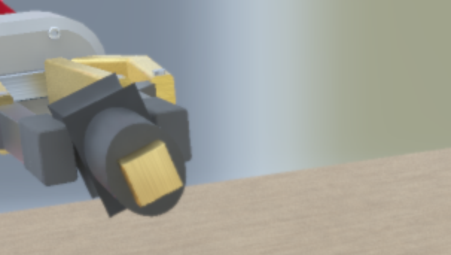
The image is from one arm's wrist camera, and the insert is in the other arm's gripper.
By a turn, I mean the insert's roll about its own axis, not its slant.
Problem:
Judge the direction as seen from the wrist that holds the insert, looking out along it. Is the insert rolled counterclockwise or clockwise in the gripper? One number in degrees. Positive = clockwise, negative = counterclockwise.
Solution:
18
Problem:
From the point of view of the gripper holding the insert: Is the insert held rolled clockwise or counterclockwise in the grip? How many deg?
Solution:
18 degrees clockwise
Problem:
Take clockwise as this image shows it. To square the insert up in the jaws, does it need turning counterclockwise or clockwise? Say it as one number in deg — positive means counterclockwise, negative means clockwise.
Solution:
-18
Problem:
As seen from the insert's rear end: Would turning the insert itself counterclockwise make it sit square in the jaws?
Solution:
yes
